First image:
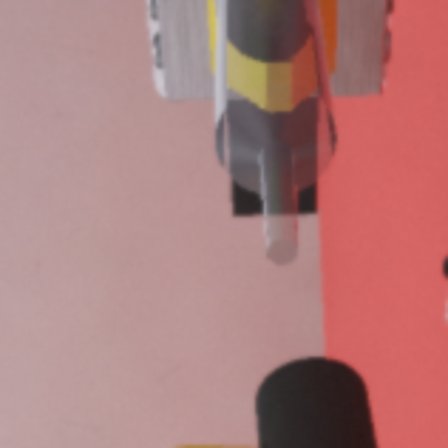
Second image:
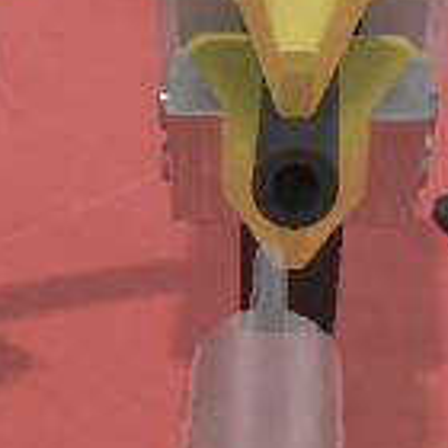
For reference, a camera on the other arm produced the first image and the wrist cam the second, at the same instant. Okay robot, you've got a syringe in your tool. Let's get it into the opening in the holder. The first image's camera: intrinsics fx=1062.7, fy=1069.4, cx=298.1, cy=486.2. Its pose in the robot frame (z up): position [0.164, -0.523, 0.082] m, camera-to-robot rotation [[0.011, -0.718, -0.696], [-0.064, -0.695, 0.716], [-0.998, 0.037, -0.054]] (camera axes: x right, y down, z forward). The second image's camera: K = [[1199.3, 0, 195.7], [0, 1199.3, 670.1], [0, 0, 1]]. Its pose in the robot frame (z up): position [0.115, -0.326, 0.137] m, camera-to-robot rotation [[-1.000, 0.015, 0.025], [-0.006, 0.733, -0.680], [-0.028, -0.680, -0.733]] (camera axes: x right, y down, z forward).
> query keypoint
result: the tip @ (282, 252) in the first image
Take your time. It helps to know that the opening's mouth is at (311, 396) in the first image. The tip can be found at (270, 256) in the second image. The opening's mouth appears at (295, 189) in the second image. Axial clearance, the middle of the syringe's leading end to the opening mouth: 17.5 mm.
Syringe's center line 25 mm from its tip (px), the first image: (274, 118)
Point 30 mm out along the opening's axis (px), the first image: (284, 195)
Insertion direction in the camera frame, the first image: [0.08, 0.75, -0.66]
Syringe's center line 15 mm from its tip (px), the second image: (267, 342)
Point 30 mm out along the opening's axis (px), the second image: (287, 333)
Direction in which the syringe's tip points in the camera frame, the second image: [0.06, -0.74, 0.66]
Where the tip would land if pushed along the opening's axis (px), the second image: (276, 178)
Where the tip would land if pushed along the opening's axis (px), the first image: (298, 379)
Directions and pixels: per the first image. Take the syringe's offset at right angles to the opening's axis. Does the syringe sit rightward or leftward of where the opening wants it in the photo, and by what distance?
Leftward, 0.9 mm
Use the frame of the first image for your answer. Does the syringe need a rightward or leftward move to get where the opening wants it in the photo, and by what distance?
Rightward, 0.9 mm
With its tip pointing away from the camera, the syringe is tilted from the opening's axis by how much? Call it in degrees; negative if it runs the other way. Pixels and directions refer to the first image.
-1
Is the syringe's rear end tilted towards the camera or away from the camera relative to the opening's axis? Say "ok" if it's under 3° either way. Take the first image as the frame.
ok
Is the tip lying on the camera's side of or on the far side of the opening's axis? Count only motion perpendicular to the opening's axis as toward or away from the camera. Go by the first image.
Camera's side
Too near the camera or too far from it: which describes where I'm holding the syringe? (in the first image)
Too near the camera.
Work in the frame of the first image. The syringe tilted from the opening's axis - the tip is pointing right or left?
Left
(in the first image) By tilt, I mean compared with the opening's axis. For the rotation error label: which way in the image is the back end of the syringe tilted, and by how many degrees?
Right, 2°
